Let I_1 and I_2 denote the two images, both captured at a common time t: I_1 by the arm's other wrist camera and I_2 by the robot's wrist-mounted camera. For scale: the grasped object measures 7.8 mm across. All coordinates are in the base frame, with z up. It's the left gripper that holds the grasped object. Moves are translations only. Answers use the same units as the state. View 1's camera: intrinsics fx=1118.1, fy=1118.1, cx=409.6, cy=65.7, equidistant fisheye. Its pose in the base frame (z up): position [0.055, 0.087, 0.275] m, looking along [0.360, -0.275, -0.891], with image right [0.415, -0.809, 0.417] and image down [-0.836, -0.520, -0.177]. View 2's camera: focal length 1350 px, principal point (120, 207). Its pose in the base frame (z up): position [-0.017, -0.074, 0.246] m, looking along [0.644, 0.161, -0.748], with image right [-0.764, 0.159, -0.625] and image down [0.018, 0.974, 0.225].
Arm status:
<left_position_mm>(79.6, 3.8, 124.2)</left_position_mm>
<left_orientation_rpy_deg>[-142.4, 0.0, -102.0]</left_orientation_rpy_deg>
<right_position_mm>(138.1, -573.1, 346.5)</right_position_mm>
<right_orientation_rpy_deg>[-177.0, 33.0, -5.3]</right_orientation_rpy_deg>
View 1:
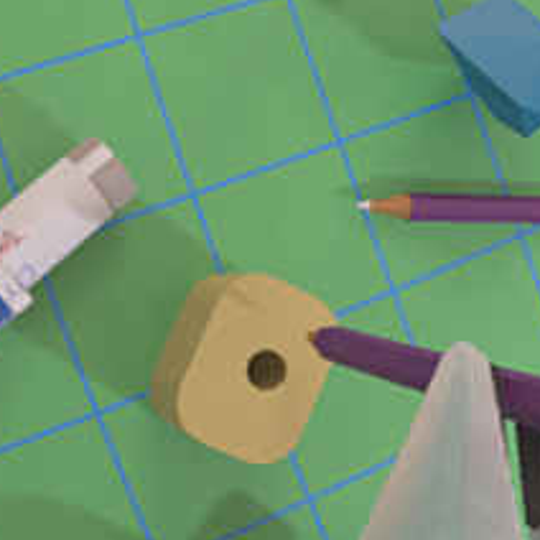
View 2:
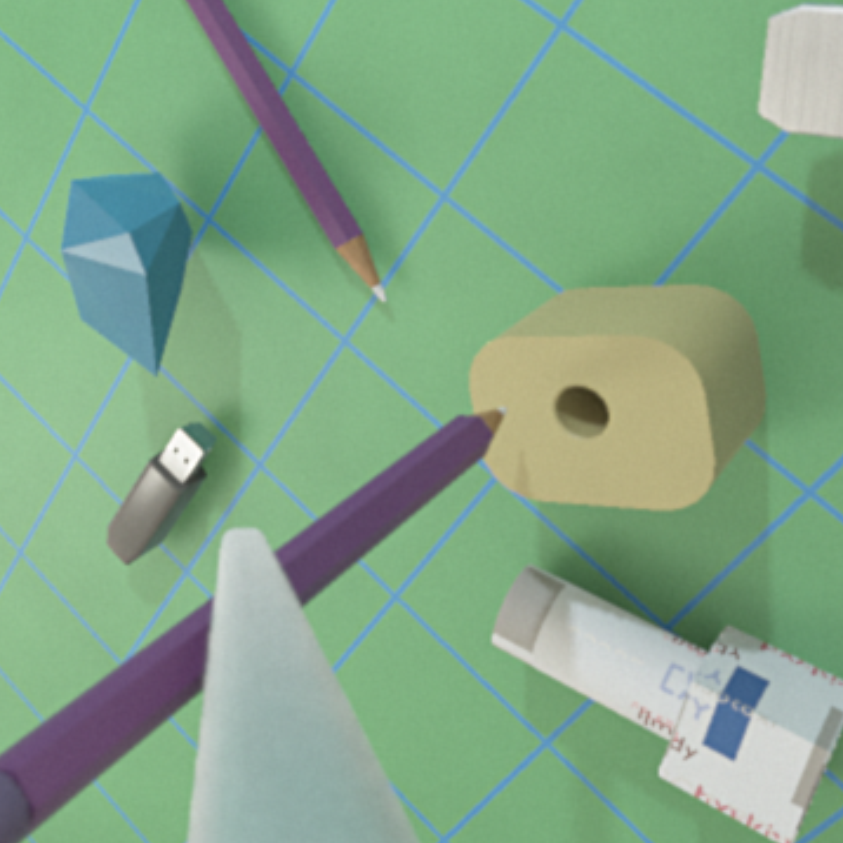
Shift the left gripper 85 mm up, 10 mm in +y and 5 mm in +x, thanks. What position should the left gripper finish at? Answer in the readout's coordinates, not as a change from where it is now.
(84.6, 13.8, 209.2)
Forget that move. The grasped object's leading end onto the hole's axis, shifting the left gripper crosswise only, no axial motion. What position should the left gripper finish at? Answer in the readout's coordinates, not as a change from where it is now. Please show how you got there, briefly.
Now at (79.6, 3.8, 124.2)
Move by (-10.7, 2.2, 0.0)
x: 79.6 - 10.7 = 68.9
y: 3.8 + 2.2 = 6.0
z: 124.2 + 0.0 = 124.2
So: (68.9, 6.0, 124.2)
